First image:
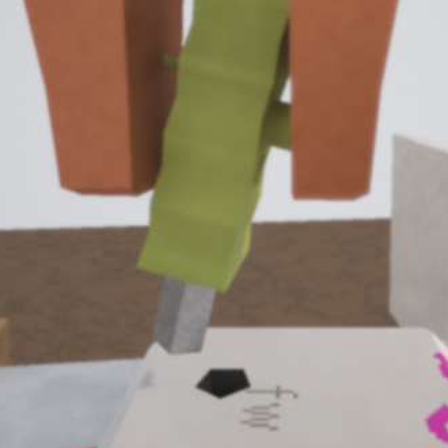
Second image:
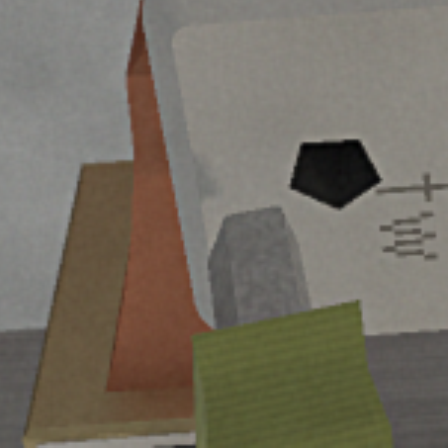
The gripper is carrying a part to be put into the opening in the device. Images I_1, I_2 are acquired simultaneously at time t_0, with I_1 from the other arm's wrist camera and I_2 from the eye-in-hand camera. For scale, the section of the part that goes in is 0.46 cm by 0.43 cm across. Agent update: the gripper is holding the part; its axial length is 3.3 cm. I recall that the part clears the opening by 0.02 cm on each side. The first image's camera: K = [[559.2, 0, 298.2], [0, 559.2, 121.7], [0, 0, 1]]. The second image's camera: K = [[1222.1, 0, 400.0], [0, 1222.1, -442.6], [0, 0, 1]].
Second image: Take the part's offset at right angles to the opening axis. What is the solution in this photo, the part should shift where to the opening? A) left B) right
B

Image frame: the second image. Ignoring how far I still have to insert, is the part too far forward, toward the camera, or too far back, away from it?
It's too far back.

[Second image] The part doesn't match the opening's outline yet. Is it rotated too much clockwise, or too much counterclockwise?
It's rotated too much clockwise.

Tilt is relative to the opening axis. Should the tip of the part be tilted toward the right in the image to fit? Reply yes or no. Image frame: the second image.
yes
